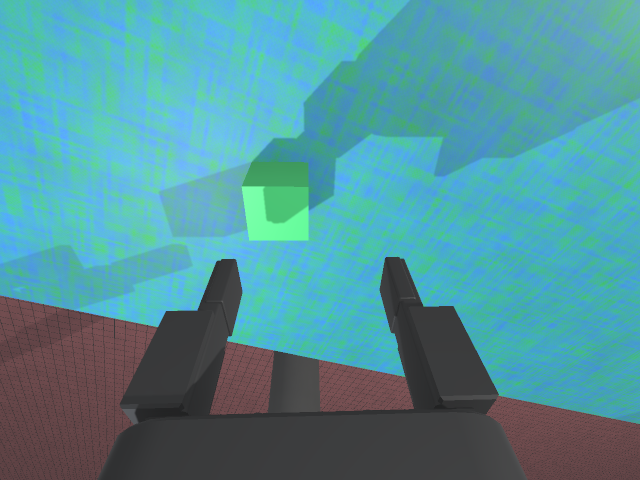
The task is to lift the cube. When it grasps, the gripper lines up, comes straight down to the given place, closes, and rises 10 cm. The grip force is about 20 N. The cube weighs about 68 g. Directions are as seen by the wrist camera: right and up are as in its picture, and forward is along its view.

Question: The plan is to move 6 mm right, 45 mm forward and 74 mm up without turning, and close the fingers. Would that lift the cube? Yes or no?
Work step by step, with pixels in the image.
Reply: Open fingertips: [265, 165] and [377, 165]
Their height above the table: 12 mm
Way in: a finger hits the cube at [249, 201].
Answer: No

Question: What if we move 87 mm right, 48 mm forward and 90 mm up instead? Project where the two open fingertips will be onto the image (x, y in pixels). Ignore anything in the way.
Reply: [377, 145] and [487, 145]

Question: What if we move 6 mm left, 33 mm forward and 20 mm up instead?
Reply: [244, 241] and [363, 240]

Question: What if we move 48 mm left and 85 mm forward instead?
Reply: [210, 264] and [305, 262]

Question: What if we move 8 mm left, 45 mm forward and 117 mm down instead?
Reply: [245, 432] and [357, 429]

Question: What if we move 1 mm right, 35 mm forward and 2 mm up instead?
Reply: [255, 266] and [373, 265]

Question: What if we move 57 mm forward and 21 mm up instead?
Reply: [259, 239] and [366, 238]

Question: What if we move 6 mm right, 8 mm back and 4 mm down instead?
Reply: [247, 285] and [396, 283]

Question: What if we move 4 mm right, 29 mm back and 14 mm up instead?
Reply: [232, 253] and [403, 251]
